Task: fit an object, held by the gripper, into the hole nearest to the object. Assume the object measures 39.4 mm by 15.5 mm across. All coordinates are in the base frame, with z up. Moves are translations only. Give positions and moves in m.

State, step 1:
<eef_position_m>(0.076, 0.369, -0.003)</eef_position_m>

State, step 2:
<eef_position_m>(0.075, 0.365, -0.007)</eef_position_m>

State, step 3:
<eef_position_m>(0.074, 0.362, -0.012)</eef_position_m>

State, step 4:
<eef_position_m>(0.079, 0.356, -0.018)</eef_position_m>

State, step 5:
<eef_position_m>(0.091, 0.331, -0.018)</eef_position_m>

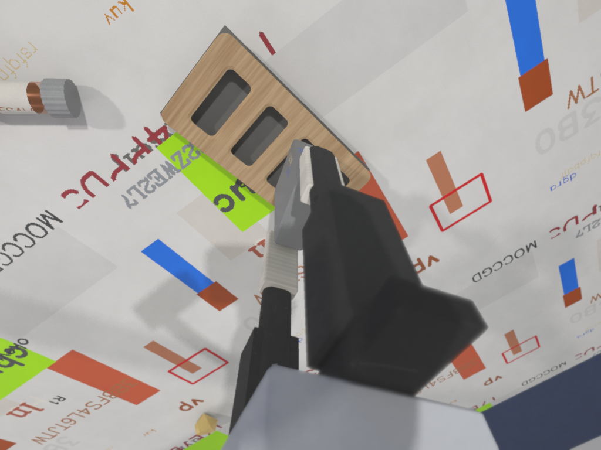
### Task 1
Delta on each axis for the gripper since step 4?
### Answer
(0.012, -0.025, 0.000)
